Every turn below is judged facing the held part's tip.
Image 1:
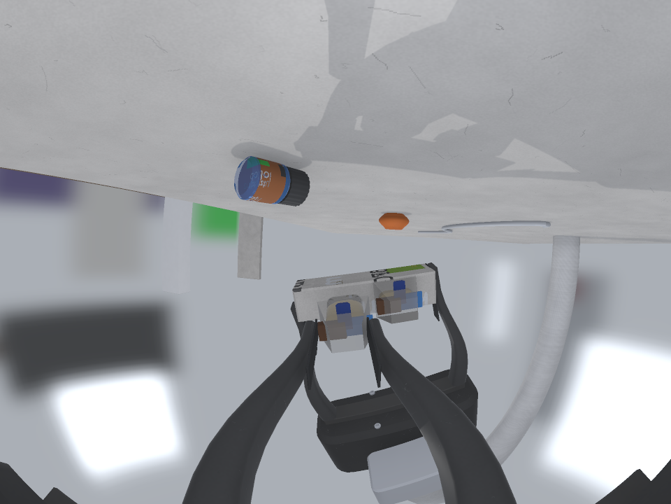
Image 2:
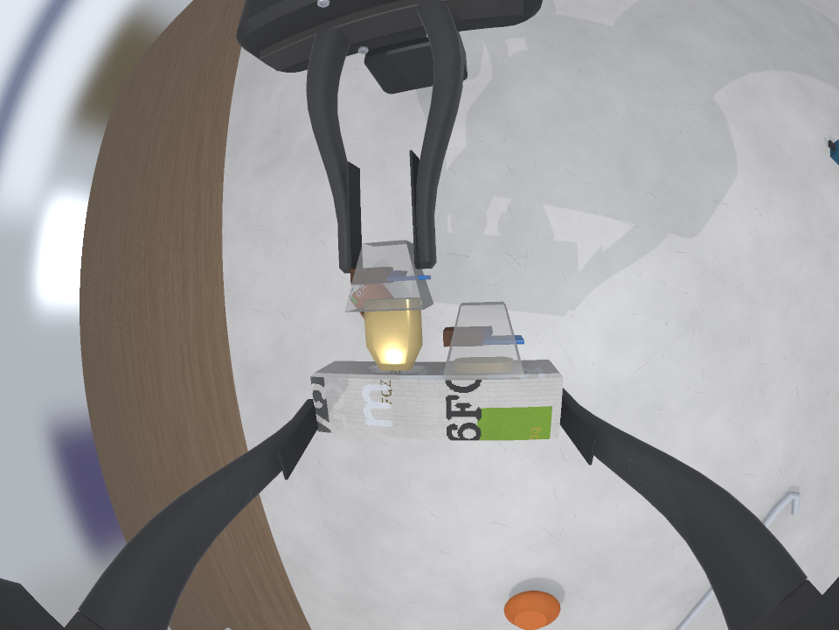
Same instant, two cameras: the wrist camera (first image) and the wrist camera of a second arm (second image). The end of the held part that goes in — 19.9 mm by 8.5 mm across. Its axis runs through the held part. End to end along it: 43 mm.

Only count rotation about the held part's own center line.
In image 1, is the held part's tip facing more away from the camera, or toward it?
Away

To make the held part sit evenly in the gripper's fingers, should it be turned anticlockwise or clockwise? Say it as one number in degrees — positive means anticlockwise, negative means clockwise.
5
